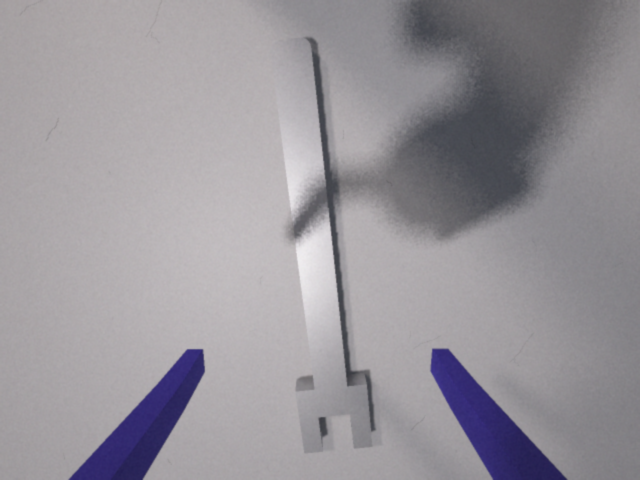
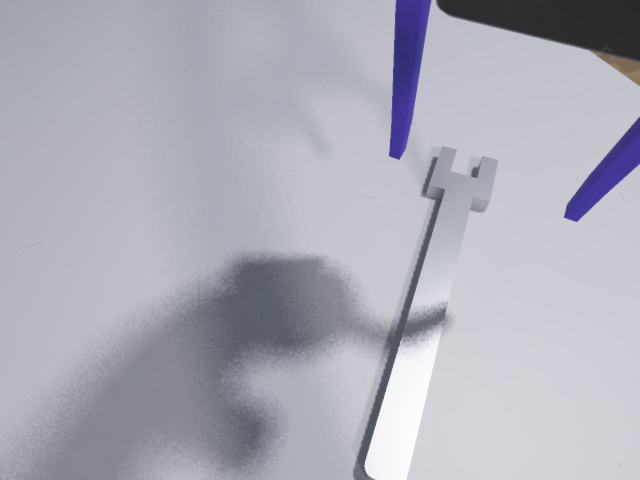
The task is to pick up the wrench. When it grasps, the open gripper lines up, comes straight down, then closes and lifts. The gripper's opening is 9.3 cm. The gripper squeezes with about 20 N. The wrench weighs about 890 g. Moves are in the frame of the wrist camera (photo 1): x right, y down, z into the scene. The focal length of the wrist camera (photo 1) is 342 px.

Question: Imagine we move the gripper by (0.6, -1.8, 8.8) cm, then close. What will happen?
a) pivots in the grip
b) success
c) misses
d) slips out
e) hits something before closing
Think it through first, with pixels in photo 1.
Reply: Open fingertips: (258, 286) and (398, 286)
Their height above the table: 2.1 cm
Way in: clear.
Between the pads: nothing. They close 0.6 cm short of it.
Answer: c

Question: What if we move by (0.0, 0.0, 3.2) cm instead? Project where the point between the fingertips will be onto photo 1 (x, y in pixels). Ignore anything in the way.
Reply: (318, 337)

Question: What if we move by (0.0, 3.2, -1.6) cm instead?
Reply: (317, 464)
